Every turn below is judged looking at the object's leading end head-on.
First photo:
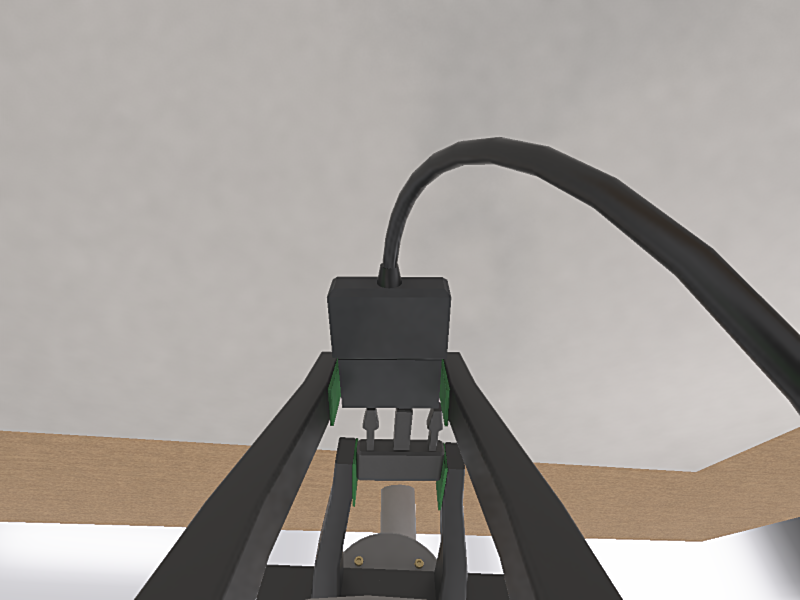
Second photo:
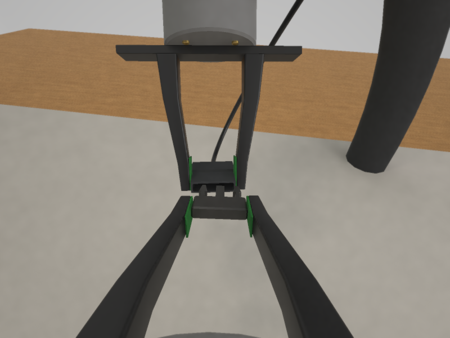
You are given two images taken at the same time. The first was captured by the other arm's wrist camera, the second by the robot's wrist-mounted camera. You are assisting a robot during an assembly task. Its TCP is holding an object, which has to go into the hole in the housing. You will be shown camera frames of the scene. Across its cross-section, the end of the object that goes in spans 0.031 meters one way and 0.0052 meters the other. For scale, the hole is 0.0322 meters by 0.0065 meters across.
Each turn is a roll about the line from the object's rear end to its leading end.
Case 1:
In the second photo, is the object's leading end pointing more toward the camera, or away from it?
Away
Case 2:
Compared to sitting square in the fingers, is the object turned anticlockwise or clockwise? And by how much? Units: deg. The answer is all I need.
3 degrees anticlockwise
